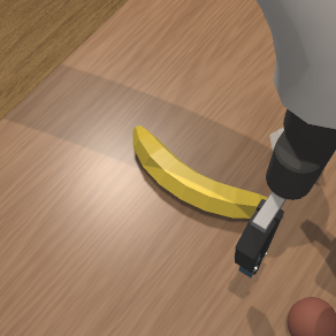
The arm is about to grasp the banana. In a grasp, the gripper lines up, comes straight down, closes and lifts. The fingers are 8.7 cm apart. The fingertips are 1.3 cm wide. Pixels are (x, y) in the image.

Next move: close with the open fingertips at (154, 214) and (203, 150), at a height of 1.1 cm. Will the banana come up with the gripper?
Yes.
